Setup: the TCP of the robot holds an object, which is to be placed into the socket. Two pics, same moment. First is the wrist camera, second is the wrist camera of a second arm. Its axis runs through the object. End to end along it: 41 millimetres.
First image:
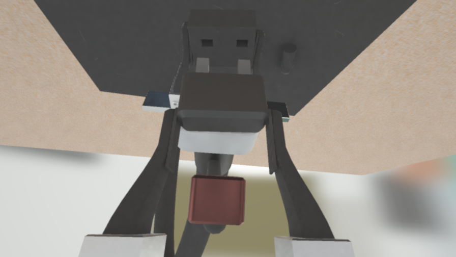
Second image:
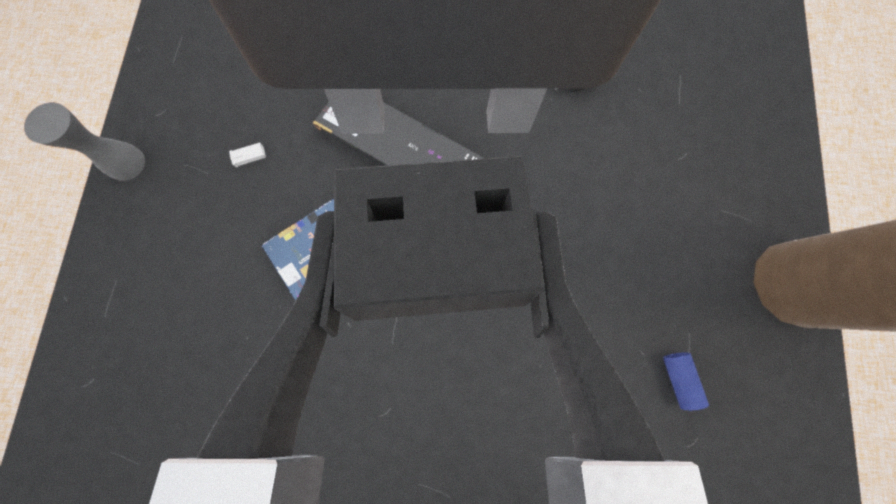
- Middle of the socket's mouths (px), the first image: (224, 43)
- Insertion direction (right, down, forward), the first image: [0.02, -0.86, 0.51]
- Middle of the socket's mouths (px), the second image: (439, 204)
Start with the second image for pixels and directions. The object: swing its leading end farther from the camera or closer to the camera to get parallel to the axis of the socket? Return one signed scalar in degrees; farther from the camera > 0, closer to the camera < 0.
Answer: -1
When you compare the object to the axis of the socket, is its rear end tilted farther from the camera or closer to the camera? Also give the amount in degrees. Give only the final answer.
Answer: 1° closer
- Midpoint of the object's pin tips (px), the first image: (223, 61)
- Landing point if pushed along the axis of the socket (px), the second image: (437, 187)
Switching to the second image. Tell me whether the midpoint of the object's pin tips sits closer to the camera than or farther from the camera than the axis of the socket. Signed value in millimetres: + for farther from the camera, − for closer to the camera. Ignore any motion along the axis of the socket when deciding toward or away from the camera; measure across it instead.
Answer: 4
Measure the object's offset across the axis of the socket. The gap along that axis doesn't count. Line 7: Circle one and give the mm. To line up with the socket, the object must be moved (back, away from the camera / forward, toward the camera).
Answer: Forward, toward the camera, 4 mm
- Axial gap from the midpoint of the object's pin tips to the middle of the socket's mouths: 21 mm
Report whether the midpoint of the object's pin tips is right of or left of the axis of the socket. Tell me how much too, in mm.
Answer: 0 mm
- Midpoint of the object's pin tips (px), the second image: (436, 123)
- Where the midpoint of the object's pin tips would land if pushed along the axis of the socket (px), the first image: (224, 37)
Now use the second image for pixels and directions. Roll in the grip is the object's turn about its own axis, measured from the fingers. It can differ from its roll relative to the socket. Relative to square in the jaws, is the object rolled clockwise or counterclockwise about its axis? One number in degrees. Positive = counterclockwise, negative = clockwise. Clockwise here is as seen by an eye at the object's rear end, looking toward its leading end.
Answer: -3
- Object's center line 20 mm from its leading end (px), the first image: (223, 89)
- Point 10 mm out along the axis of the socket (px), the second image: (439, 181)
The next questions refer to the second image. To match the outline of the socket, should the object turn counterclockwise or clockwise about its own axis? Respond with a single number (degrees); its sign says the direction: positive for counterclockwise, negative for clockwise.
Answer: 3
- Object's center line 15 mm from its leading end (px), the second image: (436, 44)
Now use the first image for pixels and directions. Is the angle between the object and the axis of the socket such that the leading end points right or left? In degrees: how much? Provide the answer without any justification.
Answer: 1° left
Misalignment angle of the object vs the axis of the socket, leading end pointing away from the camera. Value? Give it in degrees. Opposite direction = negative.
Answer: -1
